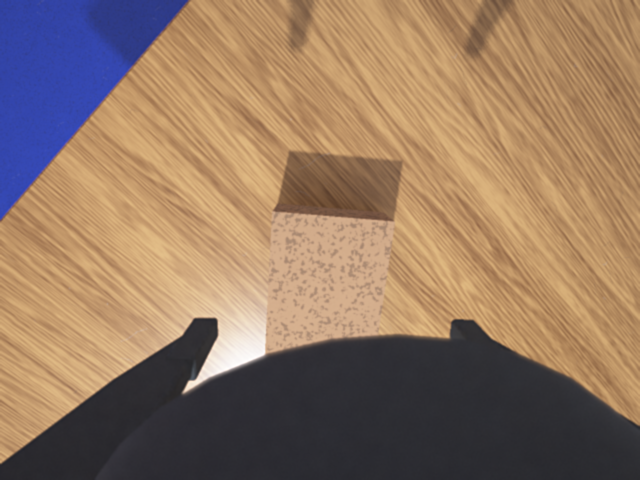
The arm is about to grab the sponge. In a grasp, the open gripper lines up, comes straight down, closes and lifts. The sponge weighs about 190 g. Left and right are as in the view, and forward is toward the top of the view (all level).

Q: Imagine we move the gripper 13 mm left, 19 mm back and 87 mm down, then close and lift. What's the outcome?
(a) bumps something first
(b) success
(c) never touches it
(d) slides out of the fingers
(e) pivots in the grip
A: a

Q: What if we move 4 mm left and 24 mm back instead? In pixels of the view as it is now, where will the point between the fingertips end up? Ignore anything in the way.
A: [325, 383]

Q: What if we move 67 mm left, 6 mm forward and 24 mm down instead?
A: [176, 289]
